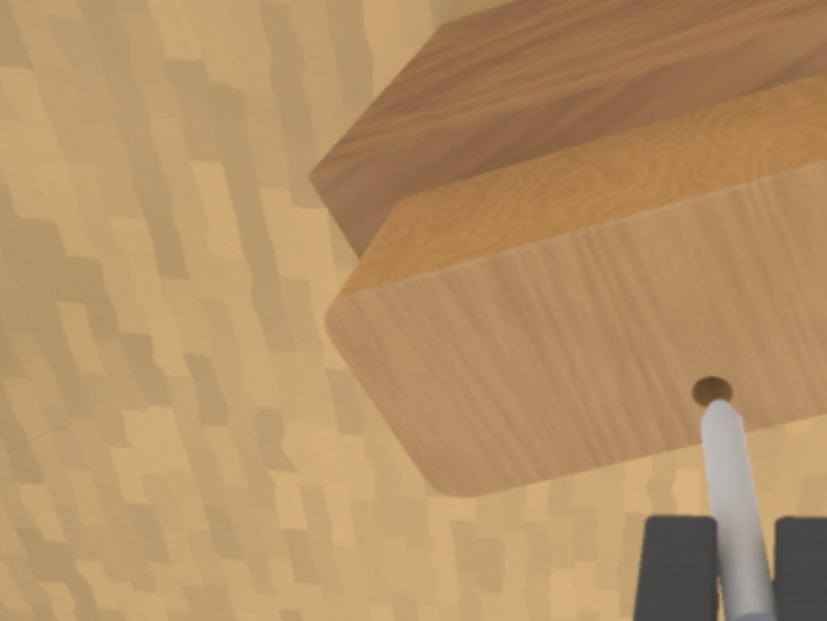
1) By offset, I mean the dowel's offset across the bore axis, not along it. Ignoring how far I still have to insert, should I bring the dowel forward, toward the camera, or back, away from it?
I should bring it back.
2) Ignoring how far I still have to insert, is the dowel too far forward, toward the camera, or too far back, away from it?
It's too far forward.
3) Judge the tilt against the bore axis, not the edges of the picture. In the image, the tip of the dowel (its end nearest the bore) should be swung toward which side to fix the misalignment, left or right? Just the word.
right
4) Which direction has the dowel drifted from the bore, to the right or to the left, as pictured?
It has drifted to the right.
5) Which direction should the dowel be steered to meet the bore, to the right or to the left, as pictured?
It should be steered to the left.
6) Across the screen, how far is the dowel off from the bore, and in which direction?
1 mm to the right
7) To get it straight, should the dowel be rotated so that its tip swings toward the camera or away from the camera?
Toward the camera
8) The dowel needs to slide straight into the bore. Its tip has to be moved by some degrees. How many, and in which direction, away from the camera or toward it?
2 degrees, toward the camera.
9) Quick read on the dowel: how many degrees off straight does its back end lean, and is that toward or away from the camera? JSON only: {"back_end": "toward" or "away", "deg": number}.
{"back_end": "toward", "deg": 2}
